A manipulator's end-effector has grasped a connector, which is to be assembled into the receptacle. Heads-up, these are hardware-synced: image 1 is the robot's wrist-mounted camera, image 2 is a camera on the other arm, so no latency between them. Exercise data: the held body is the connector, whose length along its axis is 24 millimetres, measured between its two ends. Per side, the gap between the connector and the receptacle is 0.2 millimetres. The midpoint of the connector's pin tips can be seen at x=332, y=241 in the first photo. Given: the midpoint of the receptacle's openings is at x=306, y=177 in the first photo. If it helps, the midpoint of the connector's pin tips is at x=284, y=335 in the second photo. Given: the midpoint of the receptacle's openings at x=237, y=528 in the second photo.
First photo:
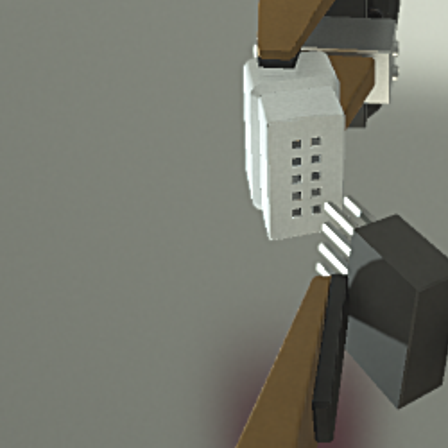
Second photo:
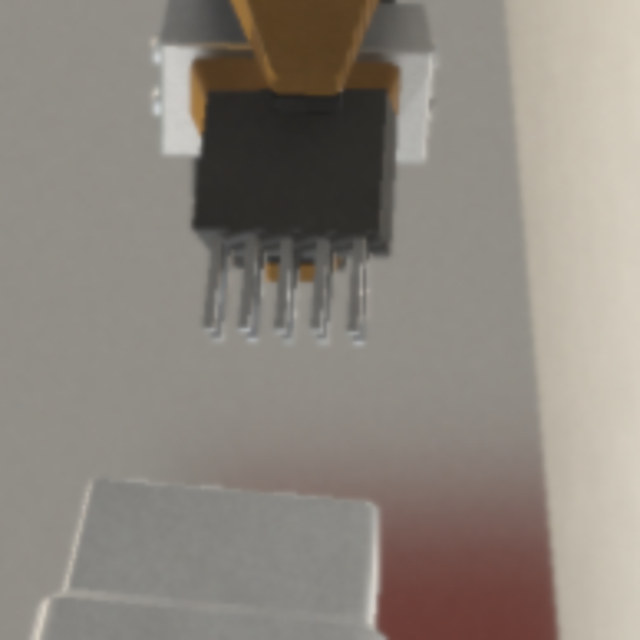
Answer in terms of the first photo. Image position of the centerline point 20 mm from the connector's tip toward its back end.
x=411, y=320
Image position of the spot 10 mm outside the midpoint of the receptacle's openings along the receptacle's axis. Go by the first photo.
x=317, y=211
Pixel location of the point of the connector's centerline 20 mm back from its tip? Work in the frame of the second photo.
x=300, y=143
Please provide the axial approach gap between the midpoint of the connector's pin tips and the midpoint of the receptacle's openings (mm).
20 mm
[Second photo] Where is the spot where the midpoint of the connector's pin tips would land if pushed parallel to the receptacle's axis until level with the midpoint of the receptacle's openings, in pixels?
x=255, y=527
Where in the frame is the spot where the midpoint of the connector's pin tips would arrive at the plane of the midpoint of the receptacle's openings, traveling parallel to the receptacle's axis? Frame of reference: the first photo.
x=309, y=169
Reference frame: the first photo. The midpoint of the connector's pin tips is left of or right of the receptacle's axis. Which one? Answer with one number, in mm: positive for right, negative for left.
1
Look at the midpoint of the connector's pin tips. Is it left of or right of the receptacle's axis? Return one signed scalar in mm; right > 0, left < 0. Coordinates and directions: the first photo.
1
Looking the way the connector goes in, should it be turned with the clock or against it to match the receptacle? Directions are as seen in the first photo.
Against it
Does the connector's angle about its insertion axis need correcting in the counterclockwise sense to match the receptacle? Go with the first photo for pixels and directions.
Yes.
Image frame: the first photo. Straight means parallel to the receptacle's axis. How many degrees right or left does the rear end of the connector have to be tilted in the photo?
20° left.
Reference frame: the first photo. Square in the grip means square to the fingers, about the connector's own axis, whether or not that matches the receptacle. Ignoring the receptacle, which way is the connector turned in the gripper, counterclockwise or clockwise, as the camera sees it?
It's turned clockwise in the gripper.
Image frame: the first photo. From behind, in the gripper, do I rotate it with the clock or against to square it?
against
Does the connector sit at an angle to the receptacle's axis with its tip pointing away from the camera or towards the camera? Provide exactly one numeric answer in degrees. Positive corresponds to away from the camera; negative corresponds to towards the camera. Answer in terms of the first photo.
-6
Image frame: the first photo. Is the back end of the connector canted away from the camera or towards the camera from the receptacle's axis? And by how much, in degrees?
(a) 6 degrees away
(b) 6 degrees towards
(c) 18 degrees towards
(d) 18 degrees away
a
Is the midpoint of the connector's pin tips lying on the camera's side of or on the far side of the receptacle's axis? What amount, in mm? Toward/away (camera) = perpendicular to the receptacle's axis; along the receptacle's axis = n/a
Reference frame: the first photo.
camera's side, 2 mm
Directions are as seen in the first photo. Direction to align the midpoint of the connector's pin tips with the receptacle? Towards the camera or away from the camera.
away
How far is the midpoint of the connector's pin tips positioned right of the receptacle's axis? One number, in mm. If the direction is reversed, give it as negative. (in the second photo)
2
